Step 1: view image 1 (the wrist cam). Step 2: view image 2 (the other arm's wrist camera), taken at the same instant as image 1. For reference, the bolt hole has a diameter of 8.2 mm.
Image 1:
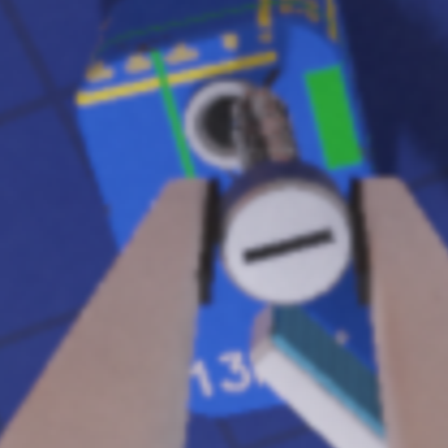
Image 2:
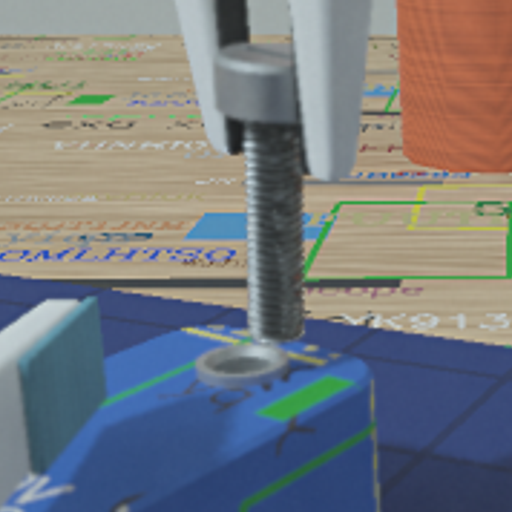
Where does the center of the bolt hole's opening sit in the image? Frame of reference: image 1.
x=231, y=125
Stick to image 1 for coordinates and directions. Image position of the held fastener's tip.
x=260, y=114
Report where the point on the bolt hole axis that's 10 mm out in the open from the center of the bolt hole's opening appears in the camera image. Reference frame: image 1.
x=228, y=153
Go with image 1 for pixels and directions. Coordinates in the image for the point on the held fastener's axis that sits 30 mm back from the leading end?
x=280, y=208
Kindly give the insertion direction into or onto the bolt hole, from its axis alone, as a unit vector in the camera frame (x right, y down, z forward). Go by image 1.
[-0.01, -0.38, 0.92]
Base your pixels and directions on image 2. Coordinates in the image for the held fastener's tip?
x=276, y=334
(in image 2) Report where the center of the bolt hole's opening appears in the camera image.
x=242, y=359
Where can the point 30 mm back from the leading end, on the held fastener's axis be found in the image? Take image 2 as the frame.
x=273, y=127
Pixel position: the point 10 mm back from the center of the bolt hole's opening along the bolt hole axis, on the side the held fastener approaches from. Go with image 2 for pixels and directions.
x=236, y=293
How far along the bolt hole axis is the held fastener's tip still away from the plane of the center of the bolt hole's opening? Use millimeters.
4.1 mm
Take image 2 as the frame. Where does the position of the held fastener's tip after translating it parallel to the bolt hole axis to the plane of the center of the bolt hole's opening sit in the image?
x=278, y=361
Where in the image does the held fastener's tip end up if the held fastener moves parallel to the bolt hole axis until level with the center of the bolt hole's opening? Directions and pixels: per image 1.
x=260, y=103
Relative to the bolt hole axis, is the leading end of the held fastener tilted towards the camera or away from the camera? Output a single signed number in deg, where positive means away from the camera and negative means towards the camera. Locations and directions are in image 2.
4
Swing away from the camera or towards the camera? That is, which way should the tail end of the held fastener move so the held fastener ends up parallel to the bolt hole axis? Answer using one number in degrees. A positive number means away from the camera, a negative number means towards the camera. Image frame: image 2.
4
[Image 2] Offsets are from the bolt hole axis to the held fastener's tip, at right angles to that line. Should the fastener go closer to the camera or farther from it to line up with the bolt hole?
Farther
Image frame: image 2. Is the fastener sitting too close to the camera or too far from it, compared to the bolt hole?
Too close
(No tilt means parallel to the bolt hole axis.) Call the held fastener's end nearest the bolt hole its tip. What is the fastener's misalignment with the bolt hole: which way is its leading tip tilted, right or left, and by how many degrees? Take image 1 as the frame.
Left, 5 degrees
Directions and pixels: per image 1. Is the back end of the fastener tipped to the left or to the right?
right
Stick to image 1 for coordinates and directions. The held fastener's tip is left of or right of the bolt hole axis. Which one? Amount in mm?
Right, 3.9 mm
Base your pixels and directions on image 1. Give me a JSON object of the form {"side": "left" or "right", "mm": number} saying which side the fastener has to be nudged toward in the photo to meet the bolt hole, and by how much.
{"side": "left", "mm": 3.9}
